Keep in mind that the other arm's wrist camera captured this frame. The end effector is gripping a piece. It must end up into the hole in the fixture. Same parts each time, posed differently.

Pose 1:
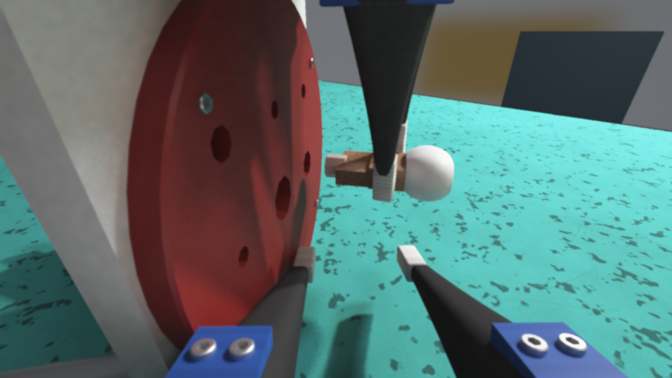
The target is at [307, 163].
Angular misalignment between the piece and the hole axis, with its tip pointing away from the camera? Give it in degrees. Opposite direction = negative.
0

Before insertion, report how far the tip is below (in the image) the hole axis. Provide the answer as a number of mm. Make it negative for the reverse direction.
0
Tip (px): [326, 165]
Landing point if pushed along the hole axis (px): [307, 163]
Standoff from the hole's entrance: 10 mm

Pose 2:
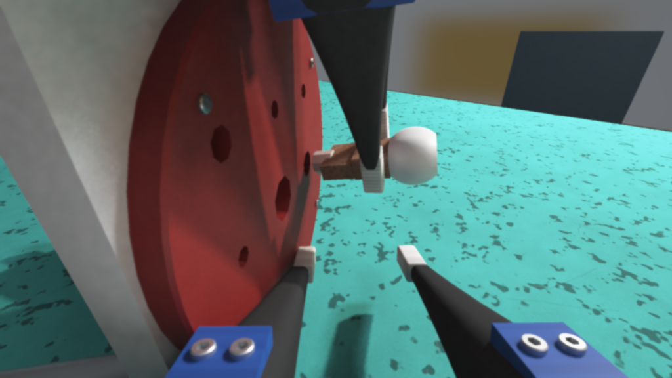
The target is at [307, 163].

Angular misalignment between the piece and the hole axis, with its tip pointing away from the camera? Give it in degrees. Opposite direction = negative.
+8

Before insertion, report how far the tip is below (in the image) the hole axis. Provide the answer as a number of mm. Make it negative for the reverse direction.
-1
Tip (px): [316, 162]
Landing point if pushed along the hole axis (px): [308, 162]
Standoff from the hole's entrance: 4 mm

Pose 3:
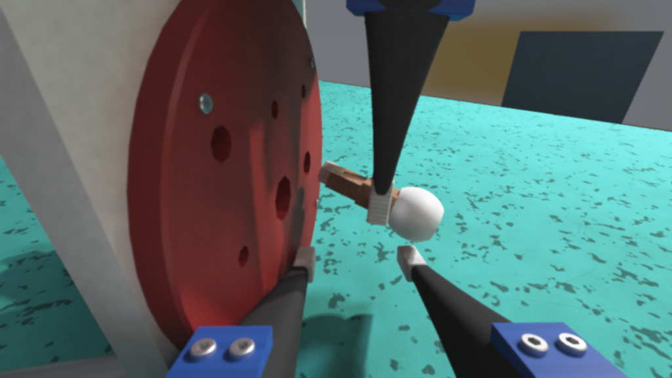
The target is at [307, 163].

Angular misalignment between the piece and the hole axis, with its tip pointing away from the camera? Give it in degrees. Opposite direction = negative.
+4

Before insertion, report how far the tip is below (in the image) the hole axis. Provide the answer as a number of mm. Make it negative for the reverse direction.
+3
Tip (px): [322, 170]
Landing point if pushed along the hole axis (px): [305, 169]
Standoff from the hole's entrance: 9 mm

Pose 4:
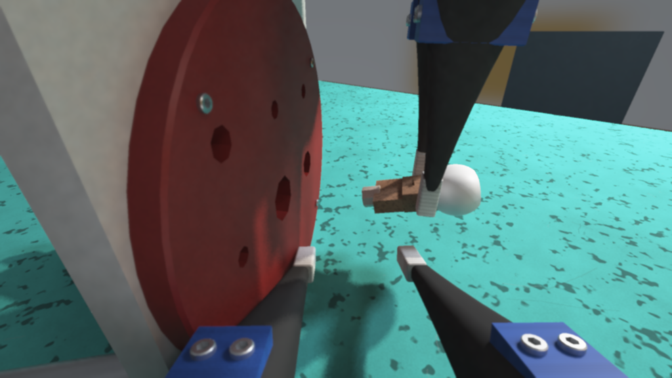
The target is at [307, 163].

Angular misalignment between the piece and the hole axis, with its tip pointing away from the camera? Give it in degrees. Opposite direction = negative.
+6

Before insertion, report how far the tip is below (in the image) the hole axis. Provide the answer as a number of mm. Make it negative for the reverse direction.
+15
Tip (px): [363, 197]
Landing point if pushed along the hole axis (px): [314, 192]
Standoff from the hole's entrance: 29 mm

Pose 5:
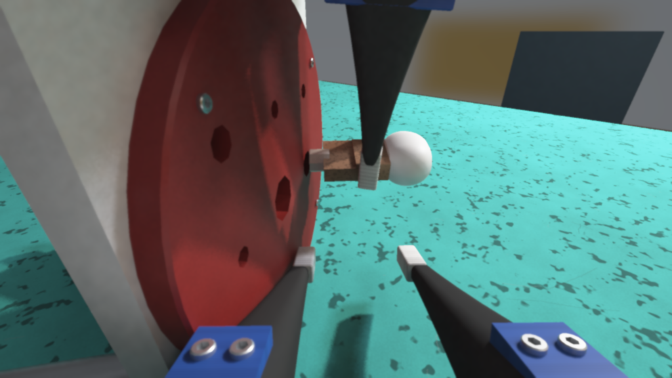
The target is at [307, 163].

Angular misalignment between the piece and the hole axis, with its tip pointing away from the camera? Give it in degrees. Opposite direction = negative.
-12

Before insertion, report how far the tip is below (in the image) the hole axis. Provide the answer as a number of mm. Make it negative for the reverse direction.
-2
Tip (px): [309, 160]
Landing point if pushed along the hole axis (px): [307, 160]
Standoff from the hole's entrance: 1 mm

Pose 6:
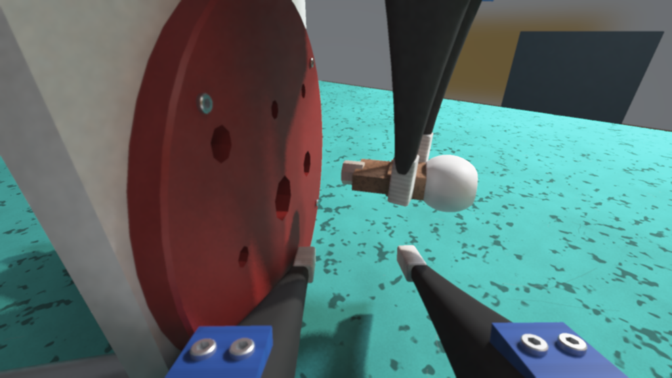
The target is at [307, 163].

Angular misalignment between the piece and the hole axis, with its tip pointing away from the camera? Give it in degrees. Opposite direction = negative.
+3

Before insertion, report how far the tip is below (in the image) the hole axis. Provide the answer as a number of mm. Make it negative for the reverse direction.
+3
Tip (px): [343, 172]
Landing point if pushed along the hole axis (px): [305, 169]
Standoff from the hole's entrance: 19 mm

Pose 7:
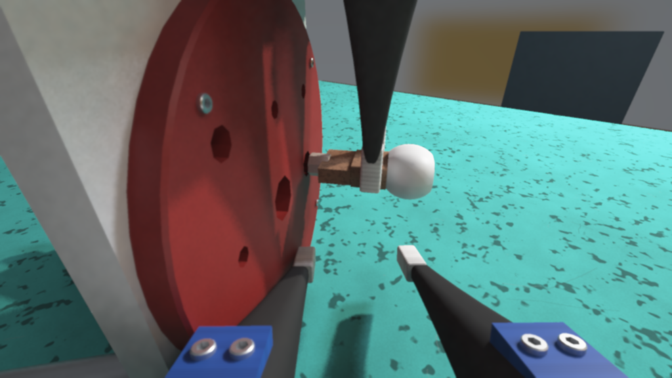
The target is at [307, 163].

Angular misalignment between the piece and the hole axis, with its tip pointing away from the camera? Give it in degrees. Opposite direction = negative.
0

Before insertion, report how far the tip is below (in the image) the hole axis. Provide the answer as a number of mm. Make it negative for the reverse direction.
0
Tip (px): [310, 164]
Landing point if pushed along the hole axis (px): [307, 163]
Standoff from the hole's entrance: 2 mm

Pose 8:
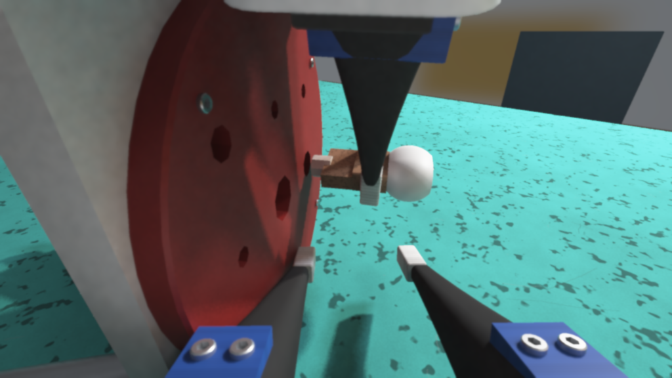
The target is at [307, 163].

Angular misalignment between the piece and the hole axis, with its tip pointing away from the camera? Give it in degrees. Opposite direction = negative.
0

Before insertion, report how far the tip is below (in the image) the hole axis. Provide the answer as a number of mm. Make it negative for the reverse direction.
+1
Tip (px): [313, 165]
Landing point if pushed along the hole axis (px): [309, 165]
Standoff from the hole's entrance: 2 mm
